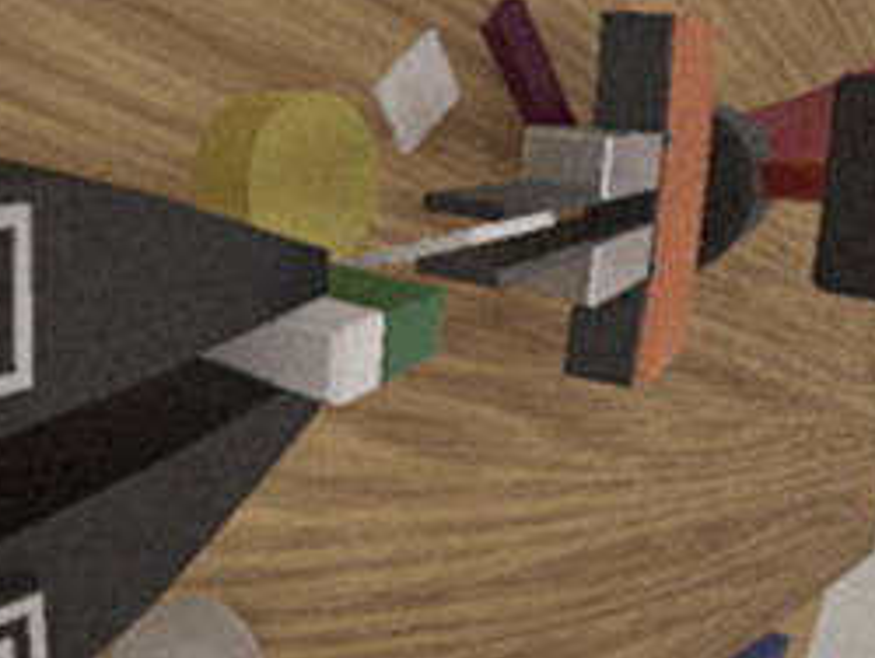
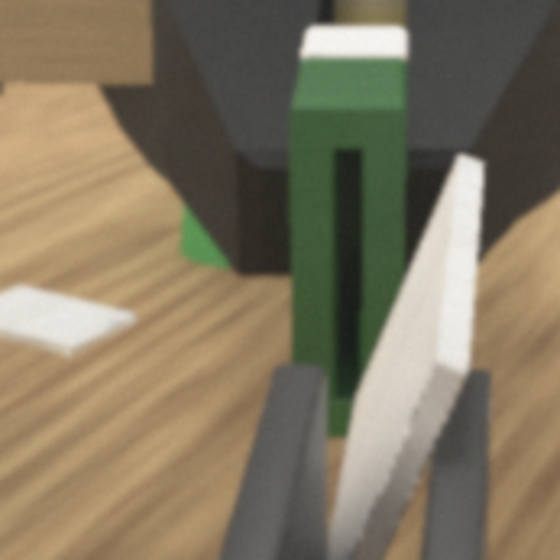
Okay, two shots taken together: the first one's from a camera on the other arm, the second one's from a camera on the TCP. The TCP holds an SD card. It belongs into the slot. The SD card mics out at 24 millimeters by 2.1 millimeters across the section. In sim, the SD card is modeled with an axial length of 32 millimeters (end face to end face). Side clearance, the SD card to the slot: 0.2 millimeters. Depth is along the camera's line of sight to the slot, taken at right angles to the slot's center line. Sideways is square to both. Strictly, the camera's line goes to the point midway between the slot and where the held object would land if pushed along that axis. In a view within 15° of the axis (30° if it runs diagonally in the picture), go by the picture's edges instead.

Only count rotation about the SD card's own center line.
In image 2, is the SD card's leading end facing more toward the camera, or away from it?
away
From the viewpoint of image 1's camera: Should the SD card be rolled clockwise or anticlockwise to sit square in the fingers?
clockwise
